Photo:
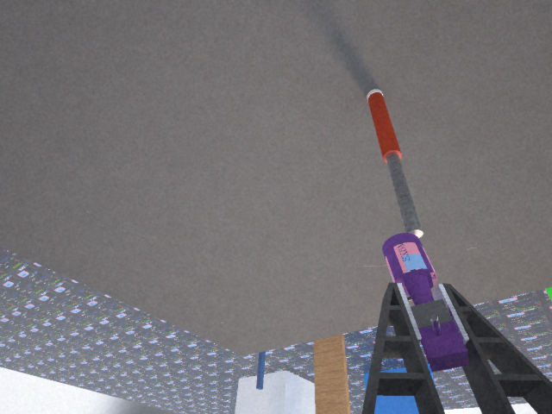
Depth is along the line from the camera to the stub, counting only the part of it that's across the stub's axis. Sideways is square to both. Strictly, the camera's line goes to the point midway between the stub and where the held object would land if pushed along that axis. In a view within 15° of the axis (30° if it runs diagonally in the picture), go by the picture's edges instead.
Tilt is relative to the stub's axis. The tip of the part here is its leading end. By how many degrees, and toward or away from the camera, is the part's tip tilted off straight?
7 degrees, away from the camera.
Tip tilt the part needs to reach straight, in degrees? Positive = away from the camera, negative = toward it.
-7°
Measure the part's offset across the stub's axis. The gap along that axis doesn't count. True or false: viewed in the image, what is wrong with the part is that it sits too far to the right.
False
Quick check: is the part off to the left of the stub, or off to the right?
It's off to the left.
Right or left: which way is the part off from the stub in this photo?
It's off to the left.
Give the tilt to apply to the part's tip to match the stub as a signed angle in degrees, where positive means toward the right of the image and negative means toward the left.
+7°
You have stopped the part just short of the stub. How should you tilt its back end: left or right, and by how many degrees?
Left, 7°
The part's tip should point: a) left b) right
b
